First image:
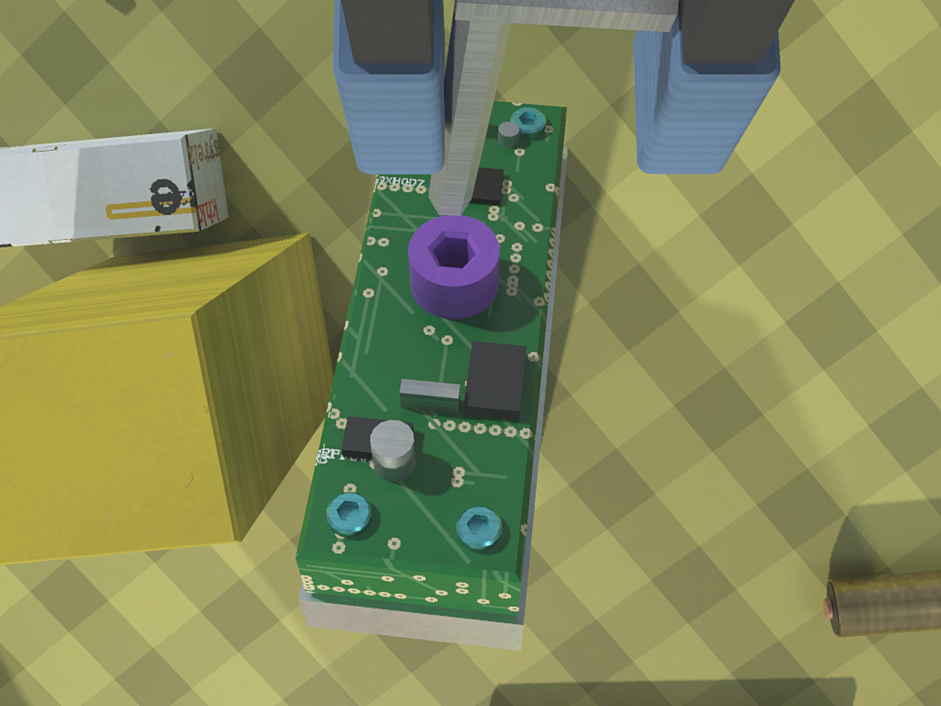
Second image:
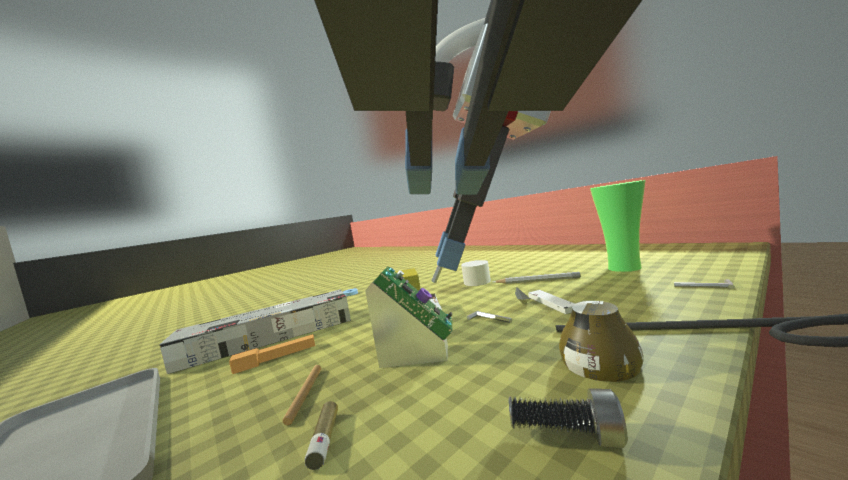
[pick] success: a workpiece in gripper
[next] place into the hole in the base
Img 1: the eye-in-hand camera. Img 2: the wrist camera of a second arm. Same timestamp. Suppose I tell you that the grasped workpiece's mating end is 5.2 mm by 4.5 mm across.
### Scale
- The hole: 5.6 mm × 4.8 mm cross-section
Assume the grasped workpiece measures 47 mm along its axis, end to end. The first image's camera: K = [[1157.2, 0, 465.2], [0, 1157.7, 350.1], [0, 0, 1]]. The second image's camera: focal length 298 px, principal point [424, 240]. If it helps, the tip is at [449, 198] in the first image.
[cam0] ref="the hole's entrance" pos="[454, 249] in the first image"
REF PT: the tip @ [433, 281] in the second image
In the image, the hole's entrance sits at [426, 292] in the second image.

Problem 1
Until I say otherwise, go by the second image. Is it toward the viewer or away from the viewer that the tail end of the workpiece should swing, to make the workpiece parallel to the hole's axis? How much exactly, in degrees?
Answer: 9.3 deg away
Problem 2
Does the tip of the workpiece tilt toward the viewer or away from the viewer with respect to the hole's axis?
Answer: Away
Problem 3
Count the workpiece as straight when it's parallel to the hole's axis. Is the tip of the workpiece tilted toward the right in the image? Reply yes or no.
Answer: yes
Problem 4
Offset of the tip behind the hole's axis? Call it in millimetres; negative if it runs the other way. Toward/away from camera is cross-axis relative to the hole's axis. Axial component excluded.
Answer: 0.1
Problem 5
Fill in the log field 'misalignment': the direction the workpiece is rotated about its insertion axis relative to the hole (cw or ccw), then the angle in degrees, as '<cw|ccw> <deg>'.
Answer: ccw 6.7
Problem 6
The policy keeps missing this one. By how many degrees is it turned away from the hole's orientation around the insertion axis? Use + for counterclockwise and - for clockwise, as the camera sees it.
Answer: 6.7°
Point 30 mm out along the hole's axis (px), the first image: [451, 74]
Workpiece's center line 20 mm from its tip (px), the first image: [463, 123]
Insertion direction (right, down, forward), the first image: [0.00, 0.55, 0.83]
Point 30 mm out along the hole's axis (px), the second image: [448, 266]
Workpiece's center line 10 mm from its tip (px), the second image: [437, 271]
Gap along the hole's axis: 11.3 mm
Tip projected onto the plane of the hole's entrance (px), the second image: [425, 291]
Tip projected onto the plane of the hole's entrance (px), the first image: [450, 257]
